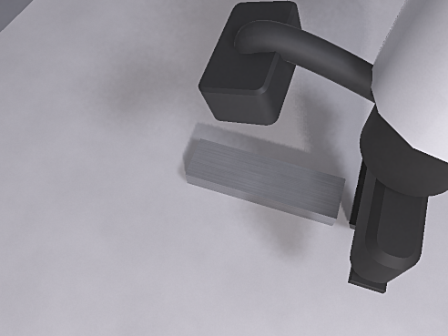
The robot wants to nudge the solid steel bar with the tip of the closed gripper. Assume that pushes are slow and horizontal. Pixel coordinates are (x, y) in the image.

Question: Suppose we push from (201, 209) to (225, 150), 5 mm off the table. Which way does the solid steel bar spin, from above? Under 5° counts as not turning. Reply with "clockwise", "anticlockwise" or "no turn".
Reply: clockwise
